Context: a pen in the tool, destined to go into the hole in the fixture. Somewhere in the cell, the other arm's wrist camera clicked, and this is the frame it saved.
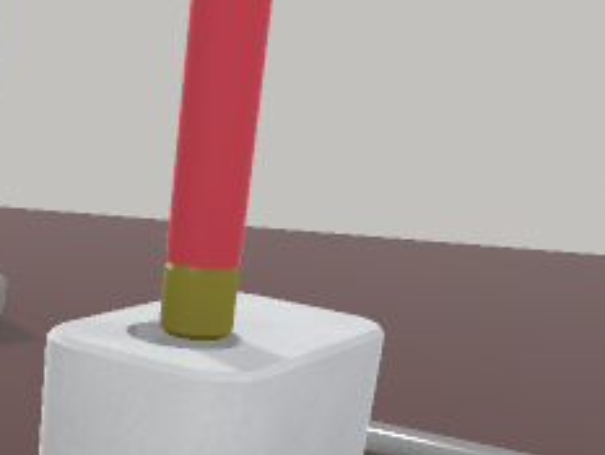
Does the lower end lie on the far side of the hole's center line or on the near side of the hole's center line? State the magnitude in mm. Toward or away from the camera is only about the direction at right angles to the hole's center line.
Far side, 1 mm
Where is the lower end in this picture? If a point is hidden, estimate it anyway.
[195, 333]
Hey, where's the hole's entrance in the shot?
[184, 334]
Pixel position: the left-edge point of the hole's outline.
[126, 329]
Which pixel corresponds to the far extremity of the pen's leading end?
[195, 326]
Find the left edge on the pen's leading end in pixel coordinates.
[165, 330]
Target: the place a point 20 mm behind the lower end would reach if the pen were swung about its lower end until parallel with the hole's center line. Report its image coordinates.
[211, 192]
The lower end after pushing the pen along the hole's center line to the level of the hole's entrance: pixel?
[194, 334]
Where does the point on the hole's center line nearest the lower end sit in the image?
[184, 333]
